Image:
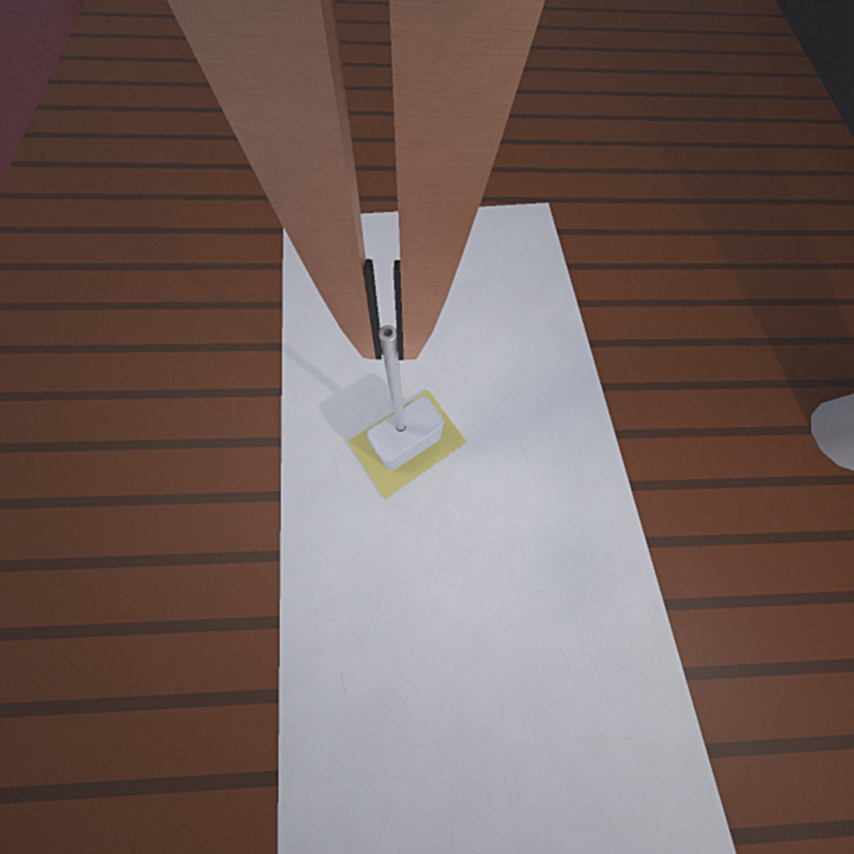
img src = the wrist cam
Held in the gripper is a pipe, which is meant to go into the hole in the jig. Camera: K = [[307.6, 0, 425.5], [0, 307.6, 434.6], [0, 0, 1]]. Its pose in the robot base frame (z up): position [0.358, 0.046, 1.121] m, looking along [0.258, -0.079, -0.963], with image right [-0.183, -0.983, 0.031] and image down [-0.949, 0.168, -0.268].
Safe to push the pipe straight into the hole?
Yes. It's lined up and straight, so push it straight in.

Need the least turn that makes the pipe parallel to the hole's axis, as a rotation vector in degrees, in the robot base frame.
[0, 1, 0]

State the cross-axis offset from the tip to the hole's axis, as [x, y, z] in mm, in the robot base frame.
[0.0, 0.0, 0.0]

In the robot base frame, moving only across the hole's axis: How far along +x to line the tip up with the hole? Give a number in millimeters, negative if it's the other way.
0

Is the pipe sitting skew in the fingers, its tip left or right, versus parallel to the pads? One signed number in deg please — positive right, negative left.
0

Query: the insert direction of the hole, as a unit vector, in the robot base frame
[0.00, 0.00, -1.00]

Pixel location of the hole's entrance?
(400, 426)

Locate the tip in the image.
(400, 425)

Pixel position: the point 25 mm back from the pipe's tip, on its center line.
(399, 415)

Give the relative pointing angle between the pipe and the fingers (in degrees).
17°

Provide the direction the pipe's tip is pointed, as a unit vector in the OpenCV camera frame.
[-0.04, 0.26, 0.96]

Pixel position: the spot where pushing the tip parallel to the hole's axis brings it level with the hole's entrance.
(400, 426)
